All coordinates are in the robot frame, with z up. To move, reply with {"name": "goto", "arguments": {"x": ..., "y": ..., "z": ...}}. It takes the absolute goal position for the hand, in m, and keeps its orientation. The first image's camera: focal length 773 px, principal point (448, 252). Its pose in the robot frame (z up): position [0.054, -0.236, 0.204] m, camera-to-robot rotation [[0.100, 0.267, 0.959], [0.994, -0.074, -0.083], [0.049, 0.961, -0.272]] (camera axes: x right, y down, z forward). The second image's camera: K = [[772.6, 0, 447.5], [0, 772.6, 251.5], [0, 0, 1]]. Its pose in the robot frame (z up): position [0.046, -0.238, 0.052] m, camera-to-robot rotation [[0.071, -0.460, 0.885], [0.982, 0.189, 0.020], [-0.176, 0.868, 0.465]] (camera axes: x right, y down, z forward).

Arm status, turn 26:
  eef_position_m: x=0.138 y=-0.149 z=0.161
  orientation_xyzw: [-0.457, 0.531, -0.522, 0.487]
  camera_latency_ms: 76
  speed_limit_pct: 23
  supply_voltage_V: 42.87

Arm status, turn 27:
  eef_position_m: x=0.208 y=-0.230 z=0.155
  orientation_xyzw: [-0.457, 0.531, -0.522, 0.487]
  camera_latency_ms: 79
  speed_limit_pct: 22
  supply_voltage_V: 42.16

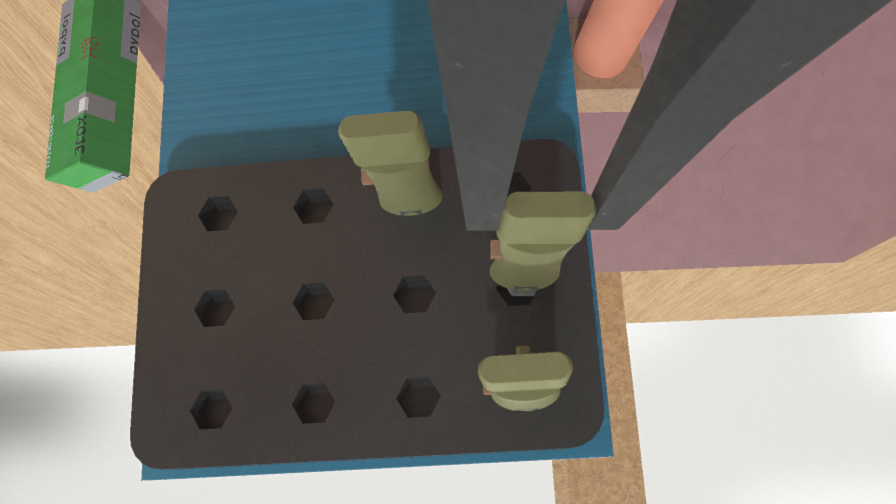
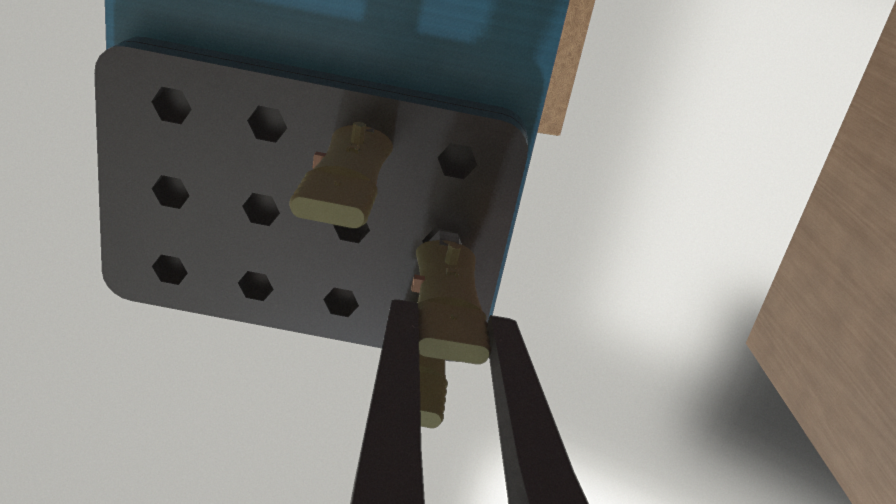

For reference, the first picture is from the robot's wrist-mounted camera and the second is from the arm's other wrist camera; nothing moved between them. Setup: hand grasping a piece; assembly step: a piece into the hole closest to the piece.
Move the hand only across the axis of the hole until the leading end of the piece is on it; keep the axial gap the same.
{"name": "goto", "arguments": {"x": 0.208, "y": -0.231, "z": 0.156}}

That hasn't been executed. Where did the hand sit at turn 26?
x=0.138 y=-0.149 z=0.161

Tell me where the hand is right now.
x=0.208 y=-0.230 z=0.155

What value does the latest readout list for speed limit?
22%
